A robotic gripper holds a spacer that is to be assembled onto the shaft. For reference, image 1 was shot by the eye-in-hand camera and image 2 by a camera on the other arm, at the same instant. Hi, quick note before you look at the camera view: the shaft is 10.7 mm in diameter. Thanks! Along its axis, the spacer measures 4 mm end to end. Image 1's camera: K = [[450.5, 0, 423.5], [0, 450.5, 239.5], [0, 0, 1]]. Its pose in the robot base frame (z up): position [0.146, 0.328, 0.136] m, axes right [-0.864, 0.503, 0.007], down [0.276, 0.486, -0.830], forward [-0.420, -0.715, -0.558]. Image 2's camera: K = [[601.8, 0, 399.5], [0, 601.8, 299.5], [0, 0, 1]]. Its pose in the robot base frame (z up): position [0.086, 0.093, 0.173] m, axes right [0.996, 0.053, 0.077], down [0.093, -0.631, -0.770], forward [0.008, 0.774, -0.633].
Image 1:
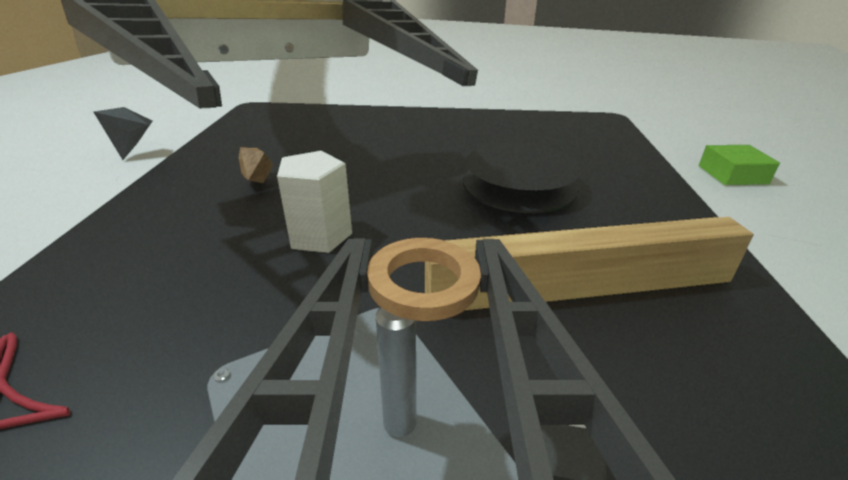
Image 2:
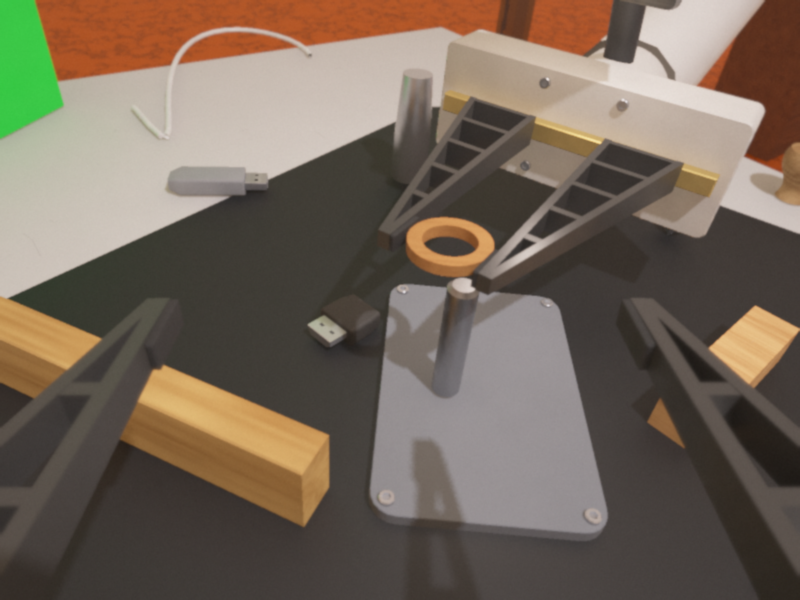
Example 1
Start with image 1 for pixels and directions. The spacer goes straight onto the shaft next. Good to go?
No. Shift the spacer 7.3 mm to the left. Then push it straight on.
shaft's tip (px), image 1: (395, 310)
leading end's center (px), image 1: (423, 282)
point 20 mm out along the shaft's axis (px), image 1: (393, 248)
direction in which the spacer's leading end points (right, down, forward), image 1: [-0.03, 0.83, 0.56]
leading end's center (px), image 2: (448, 251)
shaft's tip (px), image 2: (464, 285)
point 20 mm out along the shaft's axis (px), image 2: (473, 233)
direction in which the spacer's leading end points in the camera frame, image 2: [-0.06, 0.78, 0.63]
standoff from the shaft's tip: 9.7 mm
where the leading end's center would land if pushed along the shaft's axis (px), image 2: (445, 276)
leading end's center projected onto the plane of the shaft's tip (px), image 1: (423, 311)
